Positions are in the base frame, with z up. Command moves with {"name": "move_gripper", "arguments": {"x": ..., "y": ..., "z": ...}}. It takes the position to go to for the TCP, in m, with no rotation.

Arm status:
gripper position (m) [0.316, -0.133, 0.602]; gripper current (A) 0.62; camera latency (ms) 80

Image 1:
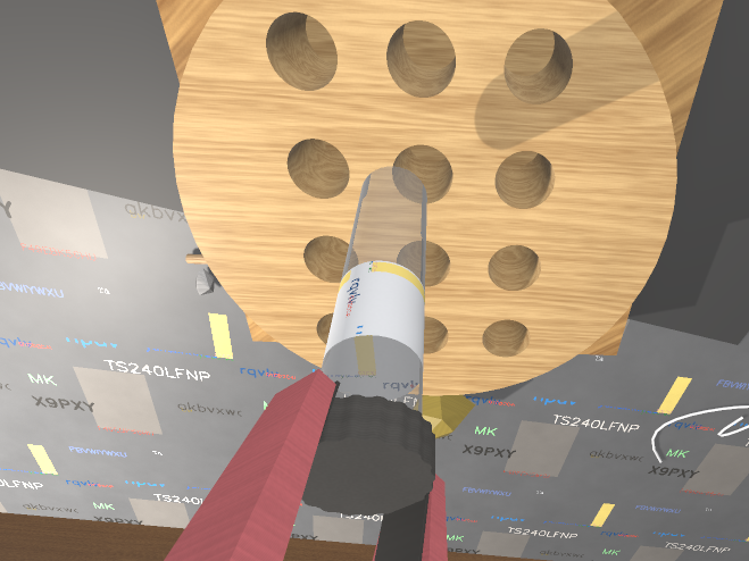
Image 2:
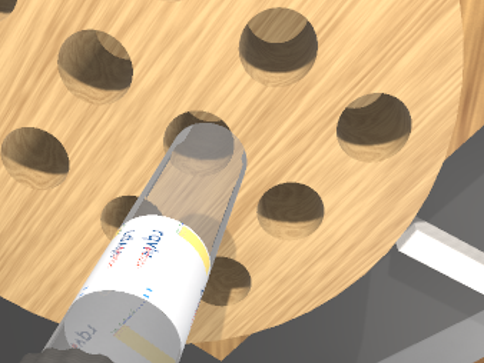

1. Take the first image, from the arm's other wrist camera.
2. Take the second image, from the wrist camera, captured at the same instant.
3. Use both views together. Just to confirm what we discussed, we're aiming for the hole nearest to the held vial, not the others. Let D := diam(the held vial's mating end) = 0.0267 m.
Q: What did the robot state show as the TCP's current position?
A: [0.316, -0.133, 0.602]

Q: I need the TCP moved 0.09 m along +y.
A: {"name": "move_gripper", "arguments": {"x": 0.316, "y": -0.043, "z": 0.602}}
